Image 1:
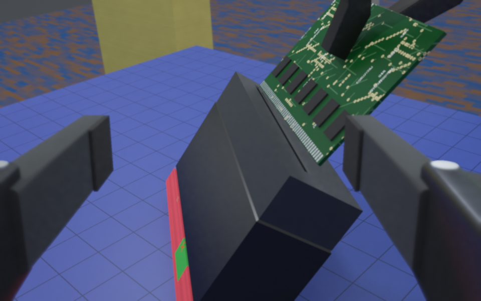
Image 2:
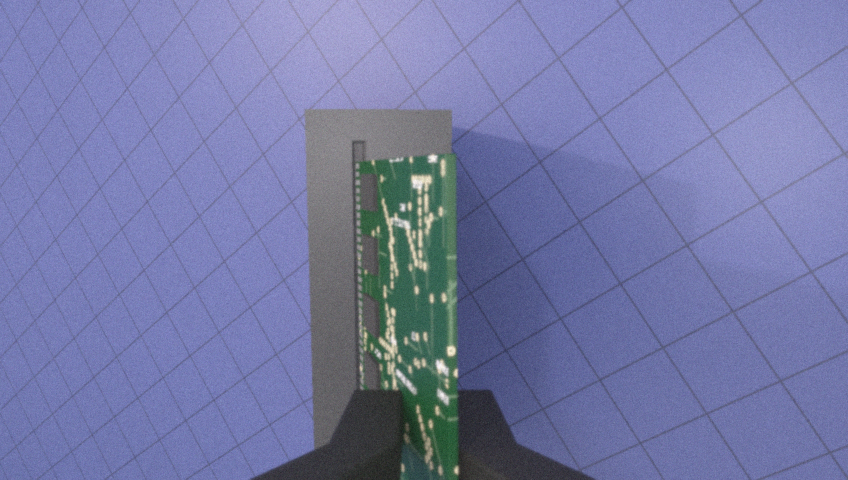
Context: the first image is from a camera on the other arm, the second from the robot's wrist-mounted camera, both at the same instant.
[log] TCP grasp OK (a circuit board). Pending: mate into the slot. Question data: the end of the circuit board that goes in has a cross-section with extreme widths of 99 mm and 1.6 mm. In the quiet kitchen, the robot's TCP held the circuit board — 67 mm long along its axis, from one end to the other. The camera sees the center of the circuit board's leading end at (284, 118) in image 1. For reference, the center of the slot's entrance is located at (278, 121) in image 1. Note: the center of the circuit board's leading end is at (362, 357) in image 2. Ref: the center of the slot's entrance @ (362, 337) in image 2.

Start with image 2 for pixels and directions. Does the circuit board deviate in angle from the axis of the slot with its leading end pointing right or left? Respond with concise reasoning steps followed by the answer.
Leading end at (362, 357)
50 mm back along its center line: (421, 428)
If it were straight, that would be at (373, 443)
The difference has a component of 49.6 px right
At about 5.5 px/mm, that's 49.6 / 5.5 = 9.0 mm
Its tail end leans asin(9.0 / 50) = 10° that way, so its leading end points left
Answer: left
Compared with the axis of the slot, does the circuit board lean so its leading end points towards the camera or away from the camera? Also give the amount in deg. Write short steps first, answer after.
Leading end at (362, 357)
50 mm back along its center line: (421, 428)
If it were straight, that would be at (373, 443)
The difference has a component of 5.6 px towards the camera
At about 5.16 px/mm, that's 5.6 / 5.16 = 1.1 mm
Its tail end leans asin(1.1 / 50) = 1° that way, so its leading end points away from the camera
Answer: away, 1°
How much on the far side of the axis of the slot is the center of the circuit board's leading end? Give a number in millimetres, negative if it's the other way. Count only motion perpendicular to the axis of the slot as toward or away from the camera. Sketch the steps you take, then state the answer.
Image 2: leading end at (362, 357), slot at (362, 337)
Image 1: leading end at (284, 118), slot at (278, 121)
Let g be the gap along the axis, d the offset away from image 2's camera, and s the offset to the right in image 2
s ≈ -0.5 mm
In image 2 it looks 5.0 mm out along the axis: 0.28 g + 0.96 d = 5.0
In image 1 it looks 2.7 mm out along the axis: 0.97 g - 0.19 d + 0.12 s = 2.7
Solving: g = 3.7 mm, d = 4.1 mm
Answer: 4.1
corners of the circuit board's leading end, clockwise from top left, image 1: (260, 87), (262, 88), (318, 163), (315, 161)
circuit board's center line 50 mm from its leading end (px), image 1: (357, 38)
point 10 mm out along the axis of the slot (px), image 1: (289, 104)
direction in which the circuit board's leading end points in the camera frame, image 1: [-0.66, 0.73, 0.20]
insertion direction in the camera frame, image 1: [-0.53, 0.79, 0.31]
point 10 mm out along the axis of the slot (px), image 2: (363, 349)
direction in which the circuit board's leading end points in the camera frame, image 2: [-0.30, -0.10, 0.95]
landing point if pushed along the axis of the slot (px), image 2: (362, 352)
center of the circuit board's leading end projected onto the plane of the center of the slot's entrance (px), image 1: (280, 125)
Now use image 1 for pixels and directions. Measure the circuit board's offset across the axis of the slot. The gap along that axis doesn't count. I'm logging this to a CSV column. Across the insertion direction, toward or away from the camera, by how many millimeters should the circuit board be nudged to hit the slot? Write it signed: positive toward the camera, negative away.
-3.8
